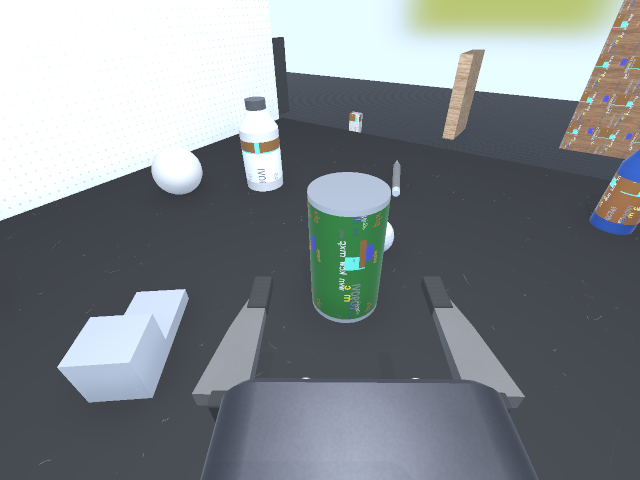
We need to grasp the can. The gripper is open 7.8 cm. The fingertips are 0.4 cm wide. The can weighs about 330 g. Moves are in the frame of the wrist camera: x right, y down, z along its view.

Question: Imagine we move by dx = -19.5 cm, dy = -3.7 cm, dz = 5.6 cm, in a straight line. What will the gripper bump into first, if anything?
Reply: Nothing

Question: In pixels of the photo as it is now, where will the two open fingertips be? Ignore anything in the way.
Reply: (8, 218) and (117, 218)

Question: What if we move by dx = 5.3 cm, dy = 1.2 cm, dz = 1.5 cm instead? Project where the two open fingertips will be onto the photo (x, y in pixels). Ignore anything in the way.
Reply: (369, 297) and (506, 297)

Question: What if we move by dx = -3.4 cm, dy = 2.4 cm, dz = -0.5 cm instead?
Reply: (204, 328) and (357, 328)

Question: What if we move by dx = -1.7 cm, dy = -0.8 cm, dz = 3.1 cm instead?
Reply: (253, 262) and (378, 261)

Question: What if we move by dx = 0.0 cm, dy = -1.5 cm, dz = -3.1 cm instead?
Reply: (262, 256) and (445, 255)
